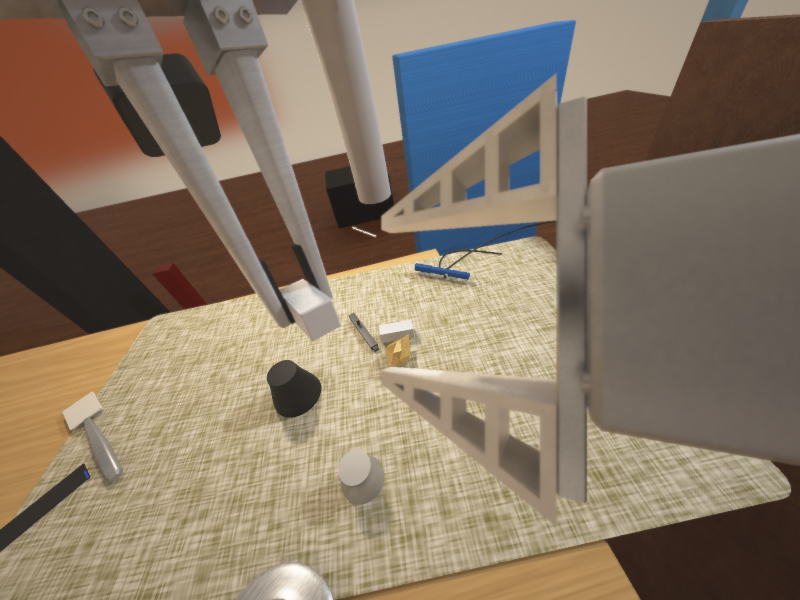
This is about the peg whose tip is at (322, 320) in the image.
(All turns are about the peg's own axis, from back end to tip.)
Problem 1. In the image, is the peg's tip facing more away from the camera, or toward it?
toward
